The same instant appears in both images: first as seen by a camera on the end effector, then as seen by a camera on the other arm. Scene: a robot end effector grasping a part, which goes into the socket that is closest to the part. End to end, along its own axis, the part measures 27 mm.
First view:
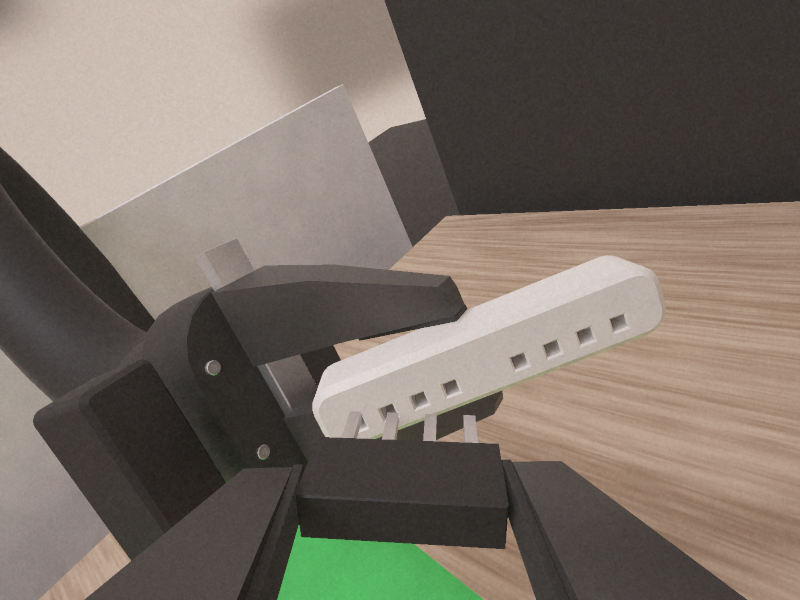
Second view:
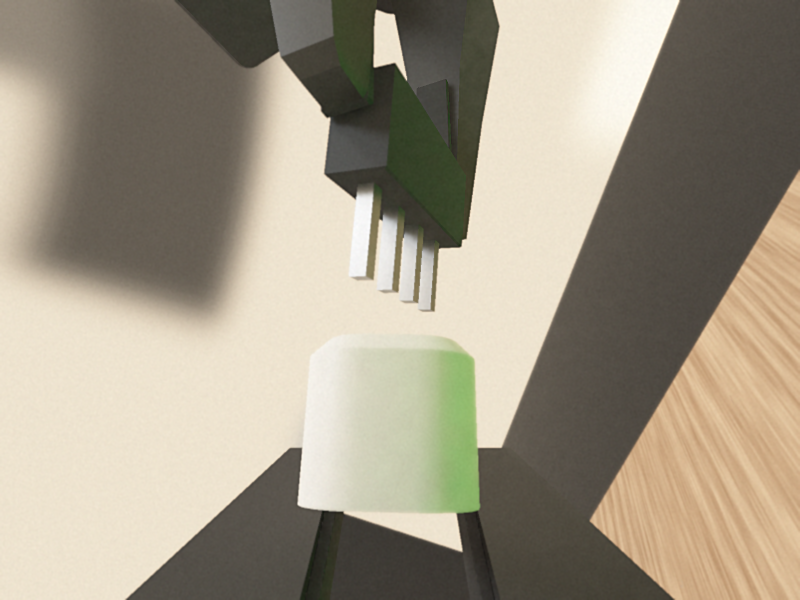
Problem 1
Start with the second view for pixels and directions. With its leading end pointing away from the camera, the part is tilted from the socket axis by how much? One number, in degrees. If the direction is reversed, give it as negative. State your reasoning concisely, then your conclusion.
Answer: Leading end at [398, 297]
20 mm back along its center line: [408, 174]
If it were straight, that would be at [401, 183]
The difference has a component of 10.2 px nearer to the camera
At about 3.48 px/mm, that's 10.2 / 3.48 = 2.9 mm
Its back end leans asin(2.9 / 20) = 8° that way, so its leading end points further from the camera
=> 8
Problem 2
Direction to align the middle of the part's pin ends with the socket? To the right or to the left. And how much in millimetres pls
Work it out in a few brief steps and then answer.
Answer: Leading end at [398, 297], socket at [416, 369]
Gap along the axis ≈ 11.5 mm
Pushed straight in, it lands at [396, 372]
Its miss has a component of 19.1 px to the left
Scale that way ≈ 7.05 px/mm
Offset = 19.1 / 7.05 = 2.7 mm
=> right, 2.7 mm
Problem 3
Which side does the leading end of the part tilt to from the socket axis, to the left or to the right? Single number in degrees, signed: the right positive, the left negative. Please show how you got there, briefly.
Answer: Leading end at [398, 297]
20 mm back along its center line: [408, 174]
If it were straight, that would be at [401, 183]
The difference has a component of 7.1 px to the right
At about 6.12 px/mm, that's 7.1 / 6.12 = 1.2 mm
Its back end leans asin(1.2 / 20) = 3° that way, so its leading end points to the left
=> -3
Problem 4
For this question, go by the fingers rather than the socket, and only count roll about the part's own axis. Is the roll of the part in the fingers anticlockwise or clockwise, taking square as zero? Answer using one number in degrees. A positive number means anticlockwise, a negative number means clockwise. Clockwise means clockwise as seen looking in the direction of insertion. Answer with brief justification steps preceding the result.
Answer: Across its leading end, its midline runs from [391, 297] to [405, 297]
Square in the fingers, that would run from [391, 297] to [405, 297]
So it's rolled about 0°
=> 0
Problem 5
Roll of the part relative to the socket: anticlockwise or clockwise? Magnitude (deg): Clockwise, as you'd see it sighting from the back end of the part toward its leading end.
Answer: clockwise, 21 degrees
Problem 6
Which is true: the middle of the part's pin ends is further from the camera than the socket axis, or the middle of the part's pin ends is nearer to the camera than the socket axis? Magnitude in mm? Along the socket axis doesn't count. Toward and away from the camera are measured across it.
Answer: further, 2.6 mm
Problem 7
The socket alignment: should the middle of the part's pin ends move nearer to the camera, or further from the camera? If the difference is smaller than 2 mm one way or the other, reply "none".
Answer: nearer
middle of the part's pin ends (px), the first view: [411, 418]
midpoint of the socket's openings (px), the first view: [404, 406]
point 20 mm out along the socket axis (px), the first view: [407, 456]
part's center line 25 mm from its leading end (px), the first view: [401, 511]
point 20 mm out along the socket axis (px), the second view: [417, 239]
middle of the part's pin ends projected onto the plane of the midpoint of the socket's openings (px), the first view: [409, 393]
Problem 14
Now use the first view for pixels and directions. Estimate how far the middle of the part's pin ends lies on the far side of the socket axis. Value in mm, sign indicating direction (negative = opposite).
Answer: -3.4
